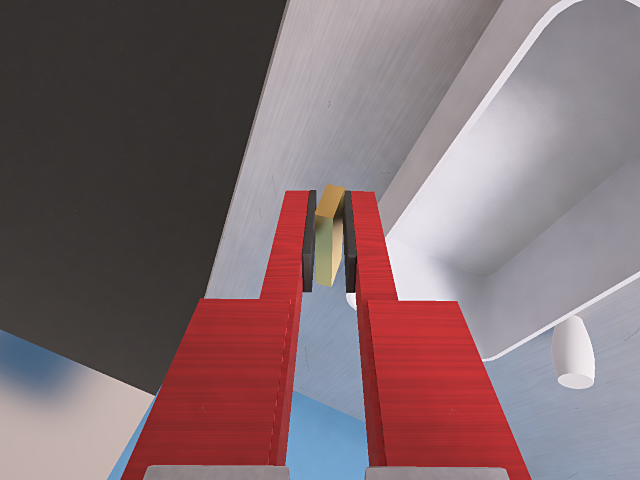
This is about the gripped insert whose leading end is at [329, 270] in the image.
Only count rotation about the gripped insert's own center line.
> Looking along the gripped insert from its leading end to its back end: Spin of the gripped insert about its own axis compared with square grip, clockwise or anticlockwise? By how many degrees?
16 degrees anticlockwise
